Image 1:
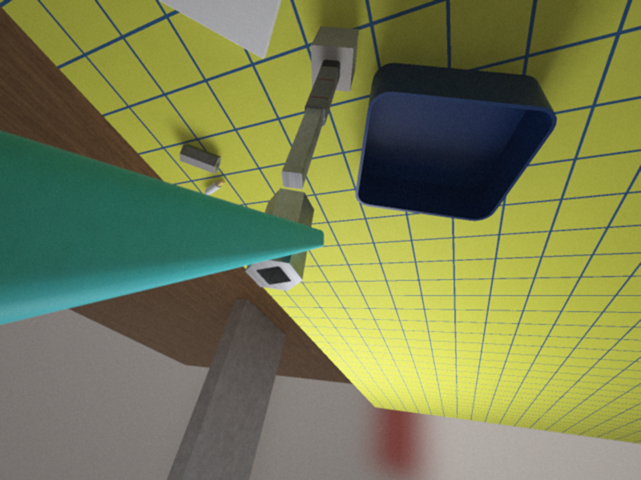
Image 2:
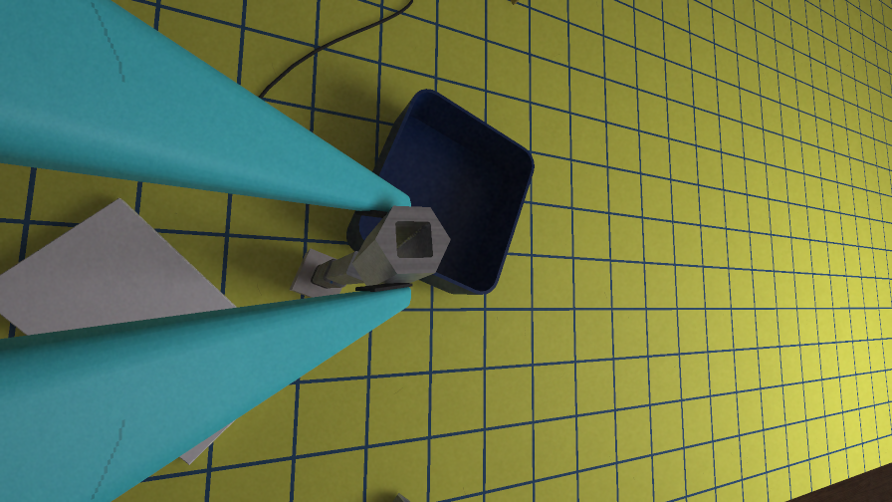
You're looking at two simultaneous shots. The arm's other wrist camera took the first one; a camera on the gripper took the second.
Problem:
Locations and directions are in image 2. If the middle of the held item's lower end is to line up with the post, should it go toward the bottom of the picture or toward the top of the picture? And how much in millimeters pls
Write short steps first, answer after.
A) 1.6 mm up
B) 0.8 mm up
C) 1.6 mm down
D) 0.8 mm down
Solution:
Leading end at x=381, y=263, post at x=362, y=266
Gap along the axis ≈ 12.1 mm
Pushed straight on, it lands at x=373, y=265
Its miss has a component of 2.1 px toward the top of the picture
Scale that way ≈ 2.63 px/mm
Offset = 2.1 / 2.63 = 0.8 mm
Answer: D
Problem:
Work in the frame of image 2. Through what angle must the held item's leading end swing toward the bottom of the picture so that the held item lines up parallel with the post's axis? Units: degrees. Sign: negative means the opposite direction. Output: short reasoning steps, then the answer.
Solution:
Leading end at x=381, y=263
30 mm back along its center line: x=405, y=245
If it were straight, that would be at x=410, y=256
The difference has a component of 10.4 px toward the top of the picture
At about 3.5 px/mm, that's 10.4 / 3.5 = 3.0 mm
Its tail end leans asin(3.0 / 30) = 6° that way, so its leading end points toward the bottom of the picture
Answer: -6
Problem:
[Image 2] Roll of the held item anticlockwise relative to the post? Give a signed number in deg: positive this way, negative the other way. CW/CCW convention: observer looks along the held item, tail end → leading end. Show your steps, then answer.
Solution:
Across its leading end, its midline runs from x=380, y=238 to x=383, y=288
Matched to the post, that would run from x=390, y=240 to x=372, y=287
So it's rolled about 23° anticlockwise
Answer: 23
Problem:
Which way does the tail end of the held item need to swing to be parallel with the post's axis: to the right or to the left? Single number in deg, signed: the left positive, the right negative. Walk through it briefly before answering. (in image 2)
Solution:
Leading end at x=381, y=263
30 mm back along its center line: x=405, y=245
If it were straight, that would be at x=410, y=256
The difference has a component of 4.3 px to the left
At about 3.35 px/mm, that's 4.3 / 3.35 = 1.3 mm
Its tail end leans asin(1.3 / 30) = 2° that way, so its leading end points to the right
Answer: -2
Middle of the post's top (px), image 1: x=292, y=180
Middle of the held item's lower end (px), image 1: x=291, y=205
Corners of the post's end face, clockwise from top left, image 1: x=281, y=171, x=301, y=173, x=302, y=189, x=283, y=186
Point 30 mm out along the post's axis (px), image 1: x=274, y=229
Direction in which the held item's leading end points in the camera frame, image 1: [0.10, -0.75, 0.66]
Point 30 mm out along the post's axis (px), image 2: x=383, y=261
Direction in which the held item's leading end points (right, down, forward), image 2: [-0.37, 0.19, 0.91]
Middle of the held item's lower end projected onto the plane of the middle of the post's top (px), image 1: x=297, y=186
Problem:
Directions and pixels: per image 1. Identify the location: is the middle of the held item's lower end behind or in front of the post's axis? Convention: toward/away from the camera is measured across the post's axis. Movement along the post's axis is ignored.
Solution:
Behind
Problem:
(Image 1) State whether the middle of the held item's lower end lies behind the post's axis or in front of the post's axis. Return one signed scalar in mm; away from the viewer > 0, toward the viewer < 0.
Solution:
2.9
